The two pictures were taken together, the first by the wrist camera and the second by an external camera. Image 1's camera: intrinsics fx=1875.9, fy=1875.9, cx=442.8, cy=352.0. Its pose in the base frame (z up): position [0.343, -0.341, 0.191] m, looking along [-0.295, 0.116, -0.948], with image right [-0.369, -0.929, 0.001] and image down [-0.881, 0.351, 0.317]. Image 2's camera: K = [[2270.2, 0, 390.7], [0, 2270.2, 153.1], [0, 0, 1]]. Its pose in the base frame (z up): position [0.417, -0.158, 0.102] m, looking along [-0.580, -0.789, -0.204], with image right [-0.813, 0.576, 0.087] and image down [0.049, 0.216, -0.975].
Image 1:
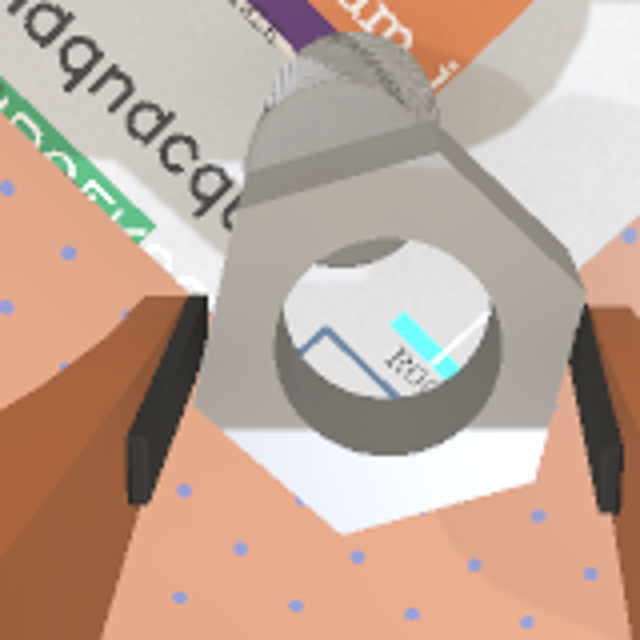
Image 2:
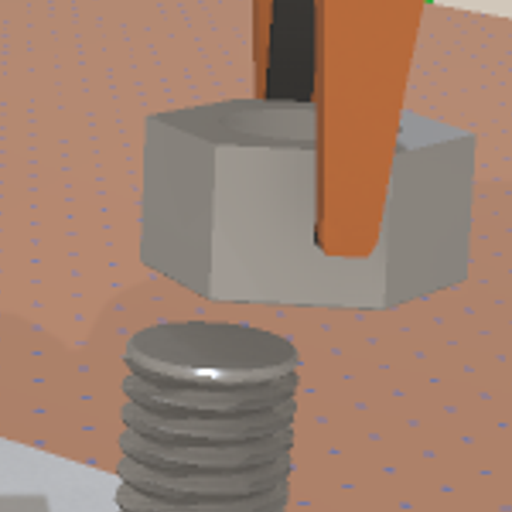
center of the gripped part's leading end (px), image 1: (386, 299)
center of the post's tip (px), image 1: (339, 177)
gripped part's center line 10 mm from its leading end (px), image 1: (388, 335)
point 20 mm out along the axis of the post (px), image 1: (325, 242)
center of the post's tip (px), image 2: (213, 345)
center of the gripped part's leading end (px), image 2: (303, 272)
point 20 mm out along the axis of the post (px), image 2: (229, 123)
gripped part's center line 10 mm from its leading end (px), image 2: (308, 164)
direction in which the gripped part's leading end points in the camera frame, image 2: [-0.05, 0.98, 0.18]
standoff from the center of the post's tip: 5.7 mm
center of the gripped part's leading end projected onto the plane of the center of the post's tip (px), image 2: (298, 333)
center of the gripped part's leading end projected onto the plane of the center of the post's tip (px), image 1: (388, 278)
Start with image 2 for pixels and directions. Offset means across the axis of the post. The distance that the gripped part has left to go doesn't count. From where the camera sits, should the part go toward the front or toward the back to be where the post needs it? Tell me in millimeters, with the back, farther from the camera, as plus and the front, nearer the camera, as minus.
-5.5 mm
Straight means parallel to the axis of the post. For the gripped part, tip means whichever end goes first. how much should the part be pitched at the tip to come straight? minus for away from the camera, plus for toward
-2°
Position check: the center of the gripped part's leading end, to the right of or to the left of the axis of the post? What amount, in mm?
right, 7.5 mm
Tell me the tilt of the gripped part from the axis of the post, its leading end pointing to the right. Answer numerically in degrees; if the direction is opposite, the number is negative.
+2
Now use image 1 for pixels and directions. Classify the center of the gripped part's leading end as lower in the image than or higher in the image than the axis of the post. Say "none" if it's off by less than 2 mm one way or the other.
lower
